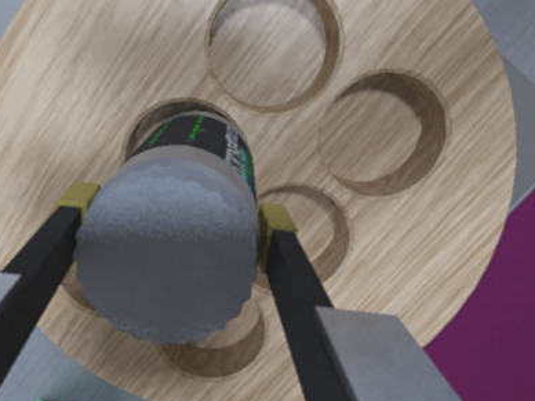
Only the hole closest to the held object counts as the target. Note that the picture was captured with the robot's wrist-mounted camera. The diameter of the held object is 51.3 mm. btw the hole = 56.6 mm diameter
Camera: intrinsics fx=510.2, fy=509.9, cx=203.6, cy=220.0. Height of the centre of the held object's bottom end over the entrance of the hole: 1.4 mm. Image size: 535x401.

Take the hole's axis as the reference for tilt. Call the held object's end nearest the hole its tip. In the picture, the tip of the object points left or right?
right

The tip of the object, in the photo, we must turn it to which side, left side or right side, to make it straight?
left

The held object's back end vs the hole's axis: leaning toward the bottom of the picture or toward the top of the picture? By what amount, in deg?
1° down
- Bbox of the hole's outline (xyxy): [124, 101, 246, 221]
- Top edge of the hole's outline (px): (184, 101)
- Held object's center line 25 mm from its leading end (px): (192, 181)
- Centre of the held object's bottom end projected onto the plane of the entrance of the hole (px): (197, 166)
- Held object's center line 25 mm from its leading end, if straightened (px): (195, 180)
